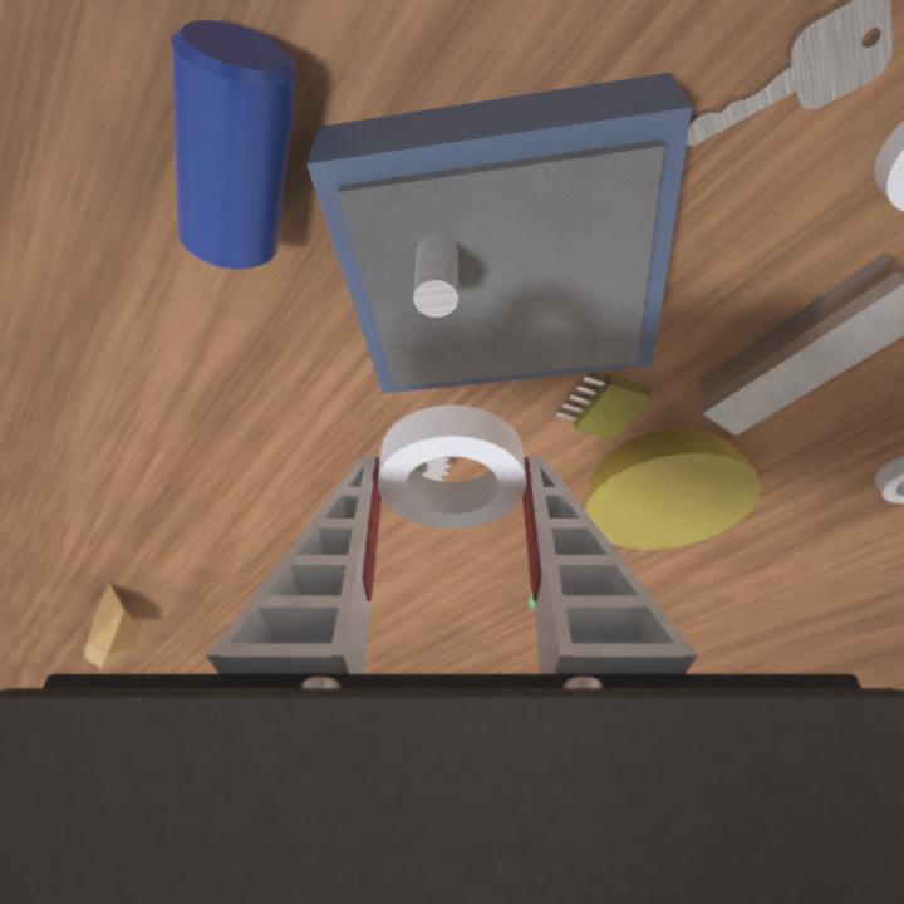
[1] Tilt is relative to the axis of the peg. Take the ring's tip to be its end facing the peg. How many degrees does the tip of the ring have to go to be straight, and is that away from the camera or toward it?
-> 2°, toward the camera
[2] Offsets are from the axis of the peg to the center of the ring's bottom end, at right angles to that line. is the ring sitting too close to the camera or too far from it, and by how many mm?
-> too far from the camera, 4.5 mm
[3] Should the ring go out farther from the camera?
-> No
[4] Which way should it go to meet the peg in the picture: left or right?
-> Left
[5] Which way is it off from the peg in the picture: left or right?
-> Right
